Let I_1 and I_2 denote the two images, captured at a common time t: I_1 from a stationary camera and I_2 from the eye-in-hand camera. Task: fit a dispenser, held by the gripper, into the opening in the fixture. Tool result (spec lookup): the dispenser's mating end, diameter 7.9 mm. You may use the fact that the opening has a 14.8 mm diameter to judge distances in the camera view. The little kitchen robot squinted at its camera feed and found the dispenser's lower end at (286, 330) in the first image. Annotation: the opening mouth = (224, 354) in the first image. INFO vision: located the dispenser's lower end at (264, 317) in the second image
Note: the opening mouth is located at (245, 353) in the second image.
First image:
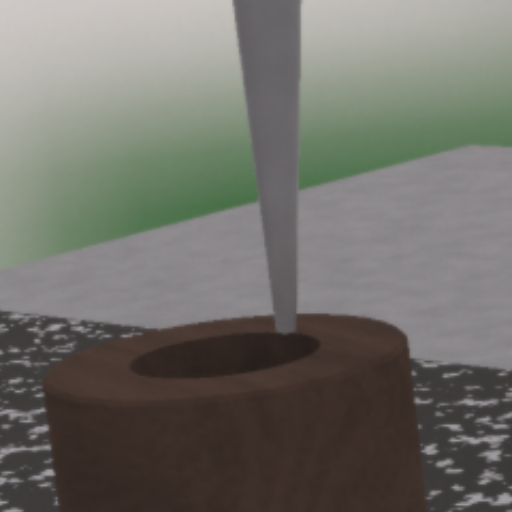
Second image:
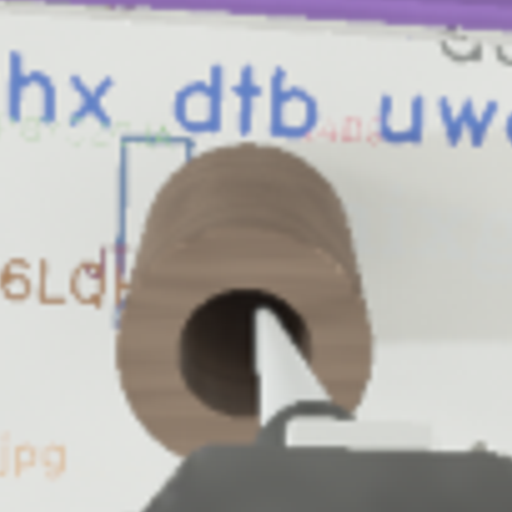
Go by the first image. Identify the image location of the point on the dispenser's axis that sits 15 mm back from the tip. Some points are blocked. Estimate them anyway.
(275, 138)
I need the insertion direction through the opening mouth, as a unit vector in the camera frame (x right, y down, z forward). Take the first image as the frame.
[0.11, 0.97, 0.22]
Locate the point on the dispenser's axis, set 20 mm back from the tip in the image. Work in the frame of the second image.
(281, 369)
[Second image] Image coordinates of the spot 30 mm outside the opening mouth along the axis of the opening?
(243, 448)
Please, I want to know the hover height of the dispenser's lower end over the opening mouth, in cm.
0.13 cm
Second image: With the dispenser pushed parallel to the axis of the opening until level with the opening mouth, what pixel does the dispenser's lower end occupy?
(264, 314)
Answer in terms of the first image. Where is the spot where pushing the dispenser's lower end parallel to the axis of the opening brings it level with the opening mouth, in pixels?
(288, 347)
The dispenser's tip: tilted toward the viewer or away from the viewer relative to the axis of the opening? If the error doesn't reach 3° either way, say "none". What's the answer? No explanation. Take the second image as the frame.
none
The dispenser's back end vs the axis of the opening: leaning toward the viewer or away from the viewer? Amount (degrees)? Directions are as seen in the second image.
Toward, 1°
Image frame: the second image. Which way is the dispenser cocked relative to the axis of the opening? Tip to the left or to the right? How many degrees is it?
Left, 4°
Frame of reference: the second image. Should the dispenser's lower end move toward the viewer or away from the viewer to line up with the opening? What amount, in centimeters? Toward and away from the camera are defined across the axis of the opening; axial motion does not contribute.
Away, 0.44 cm
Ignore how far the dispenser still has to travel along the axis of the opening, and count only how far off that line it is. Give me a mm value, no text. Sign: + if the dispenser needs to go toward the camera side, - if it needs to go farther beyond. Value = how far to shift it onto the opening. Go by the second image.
-4.4
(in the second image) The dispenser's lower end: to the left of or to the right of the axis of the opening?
Right
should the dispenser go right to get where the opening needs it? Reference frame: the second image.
no
